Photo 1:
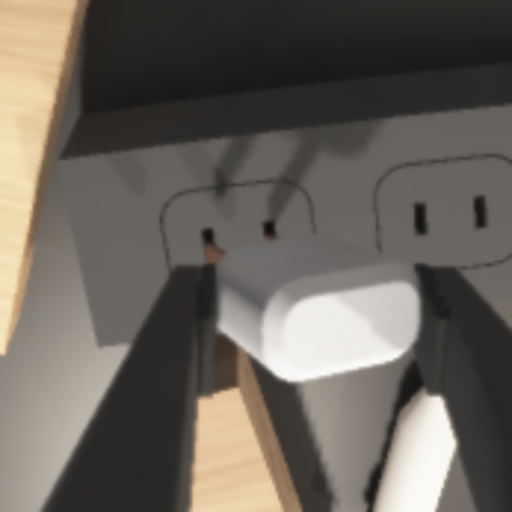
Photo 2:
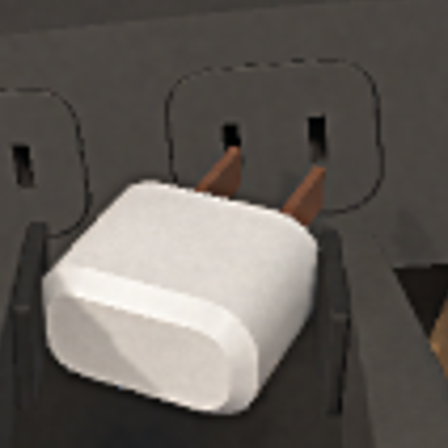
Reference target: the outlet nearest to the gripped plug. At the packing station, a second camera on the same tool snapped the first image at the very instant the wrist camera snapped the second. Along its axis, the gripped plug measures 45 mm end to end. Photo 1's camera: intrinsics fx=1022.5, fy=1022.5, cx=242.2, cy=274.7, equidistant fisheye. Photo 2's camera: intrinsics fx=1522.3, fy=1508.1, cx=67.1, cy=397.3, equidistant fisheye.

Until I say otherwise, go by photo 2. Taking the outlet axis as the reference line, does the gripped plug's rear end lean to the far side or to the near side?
far side
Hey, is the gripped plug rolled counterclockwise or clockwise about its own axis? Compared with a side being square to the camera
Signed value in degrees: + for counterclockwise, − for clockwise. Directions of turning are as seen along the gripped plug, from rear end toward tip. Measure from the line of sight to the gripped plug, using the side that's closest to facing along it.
+31
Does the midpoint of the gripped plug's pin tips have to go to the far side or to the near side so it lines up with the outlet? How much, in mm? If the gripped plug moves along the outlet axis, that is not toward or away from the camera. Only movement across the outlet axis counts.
near side, 1 mm
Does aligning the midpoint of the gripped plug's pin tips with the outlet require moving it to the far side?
no
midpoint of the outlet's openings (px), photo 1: (239,240)
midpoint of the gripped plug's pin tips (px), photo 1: (239,254)
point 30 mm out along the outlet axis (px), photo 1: (240,308)
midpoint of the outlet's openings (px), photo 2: (275,143)
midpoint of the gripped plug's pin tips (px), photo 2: (278,174)
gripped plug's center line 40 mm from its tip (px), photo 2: (154,329)
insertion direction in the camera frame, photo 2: [0.09, -0.54, 0.84]
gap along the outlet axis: 9 mm
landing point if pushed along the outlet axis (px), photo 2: (276,149)
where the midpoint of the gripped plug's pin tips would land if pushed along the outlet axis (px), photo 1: (238,236)
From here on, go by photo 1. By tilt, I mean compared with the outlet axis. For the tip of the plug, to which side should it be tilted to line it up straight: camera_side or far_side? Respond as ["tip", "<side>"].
["tip", "camera_side"]
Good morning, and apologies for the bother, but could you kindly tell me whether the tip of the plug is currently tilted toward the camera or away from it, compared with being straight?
Away
